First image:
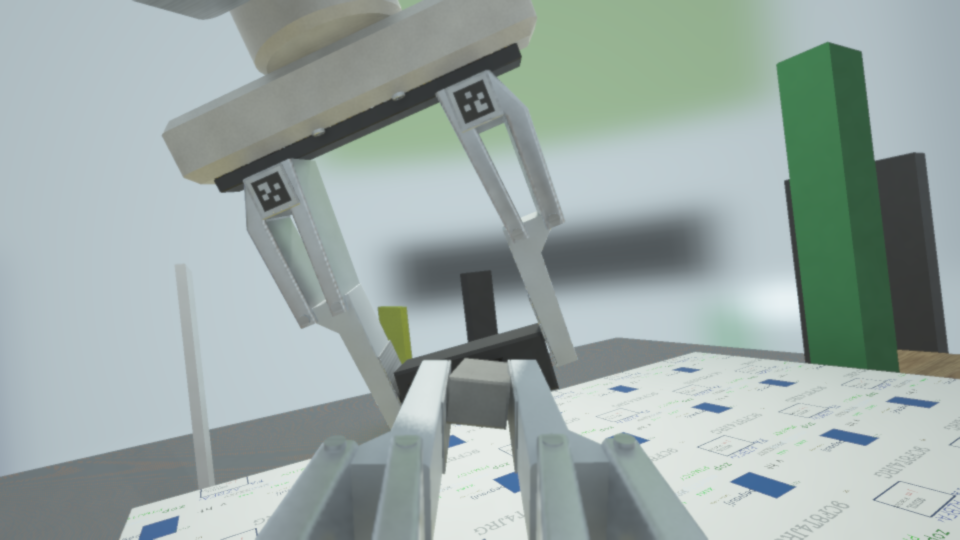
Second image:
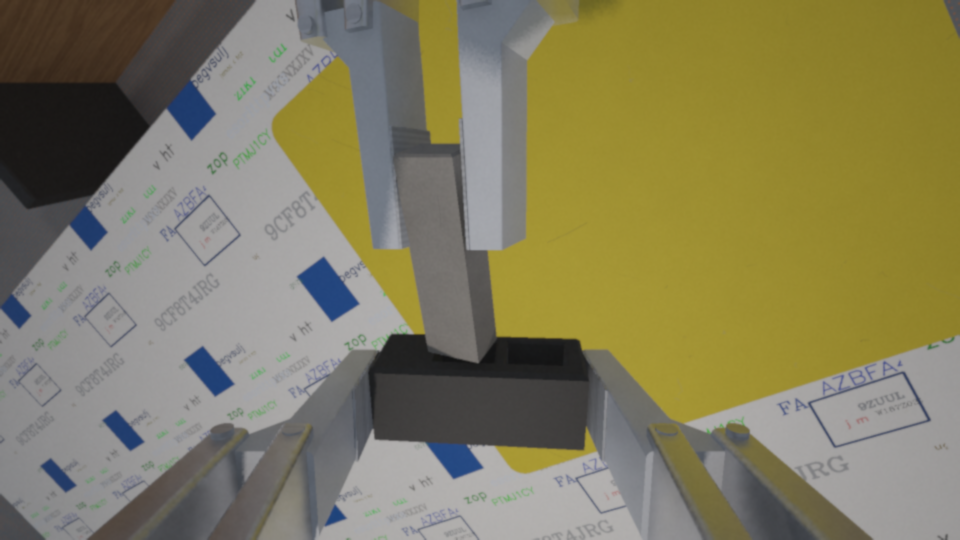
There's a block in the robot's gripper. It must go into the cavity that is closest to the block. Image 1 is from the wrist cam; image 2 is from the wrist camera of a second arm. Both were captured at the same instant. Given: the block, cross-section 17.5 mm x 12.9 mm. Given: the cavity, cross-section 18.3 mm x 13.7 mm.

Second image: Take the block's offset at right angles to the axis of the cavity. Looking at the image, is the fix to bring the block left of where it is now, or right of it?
The fix is to bring it right.
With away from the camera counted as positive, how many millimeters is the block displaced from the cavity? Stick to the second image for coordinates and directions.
-2.4 mm
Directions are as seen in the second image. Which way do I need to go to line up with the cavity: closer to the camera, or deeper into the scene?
Deeper into the scene.
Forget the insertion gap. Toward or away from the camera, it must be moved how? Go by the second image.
Away from the camera
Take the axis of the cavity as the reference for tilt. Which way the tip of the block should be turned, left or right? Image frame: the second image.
It should be turned to the left.
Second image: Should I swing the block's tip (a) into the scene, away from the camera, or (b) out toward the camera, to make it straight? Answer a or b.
b
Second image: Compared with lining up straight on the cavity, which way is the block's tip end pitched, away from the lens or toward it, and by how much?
Away from the lens, 6°
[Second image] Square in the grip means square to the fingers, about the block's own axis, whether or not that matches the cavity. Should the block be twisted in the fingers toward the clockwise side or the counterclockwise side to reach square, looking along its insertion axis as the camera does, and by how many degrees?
the counterclockwise side, 6 degrees
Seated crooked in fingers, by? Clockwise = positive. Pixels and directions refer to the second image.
+6°
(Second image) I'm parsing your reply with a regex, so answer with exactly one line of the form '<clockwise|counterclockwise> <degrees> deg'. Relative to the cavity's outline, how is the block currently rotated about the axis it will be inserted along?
clockwise 22 deg
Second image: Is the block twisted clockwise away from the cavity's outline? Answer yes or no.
Yes
